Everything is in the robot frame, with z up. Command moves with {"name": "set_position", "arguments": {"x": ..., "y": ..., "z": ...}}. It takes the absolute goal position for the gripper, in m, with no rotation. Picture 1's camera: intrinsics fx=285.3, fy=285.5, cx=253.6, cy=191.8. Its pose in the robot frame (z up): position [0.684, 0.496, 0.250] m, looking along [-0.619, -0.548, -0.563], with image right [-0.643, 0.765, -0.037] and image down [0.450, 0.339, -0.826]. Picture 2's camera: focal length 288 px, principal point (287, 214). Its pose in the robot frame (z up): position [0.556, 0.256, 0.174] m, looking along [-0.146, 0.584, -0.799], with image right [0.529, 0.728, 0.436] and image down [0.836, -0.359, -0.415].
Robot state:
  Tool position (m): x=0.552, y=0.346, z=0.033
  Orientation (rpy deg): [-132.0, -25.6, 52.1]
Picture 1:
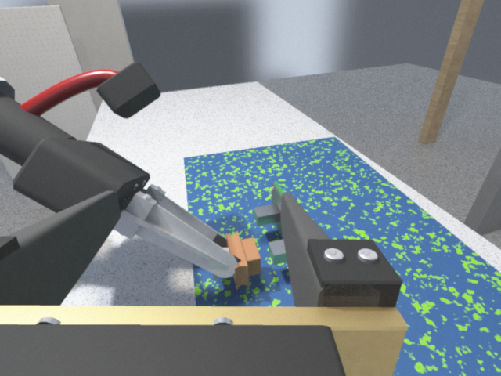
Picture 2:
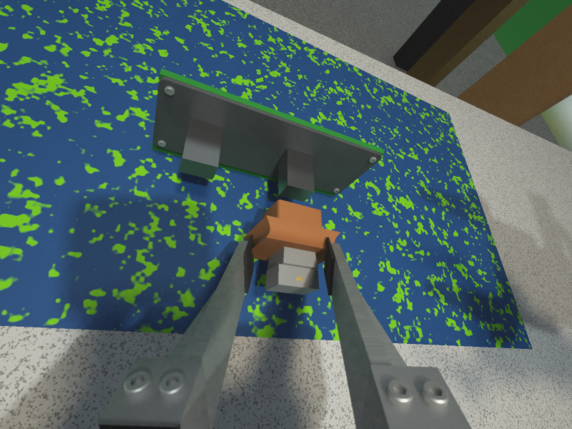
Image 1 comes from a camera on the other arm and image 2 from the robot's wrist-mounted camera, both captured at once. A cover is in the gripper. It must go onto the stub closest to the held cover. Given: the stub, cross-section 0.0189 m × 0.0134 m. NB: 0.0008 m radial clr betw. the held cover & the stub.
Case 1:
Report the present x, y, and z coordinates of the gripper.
x=0.552, y=0.346, z=0.033
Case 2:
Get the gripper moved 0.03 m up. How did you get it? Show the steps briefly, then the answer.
Now at x=0.552, y=0.346, z=0.033
Move by x=0.000, y=0.000, z=0.030
x: 0.552 + 0.000 = 0.552
y: 0.346 + 0.000 = 0.346
z: 0.033 + 0.030 = 0.063
=> {"name": "set_position", "arguments": {"x": 0.552, "y": 0.346, "z": 0.063}}
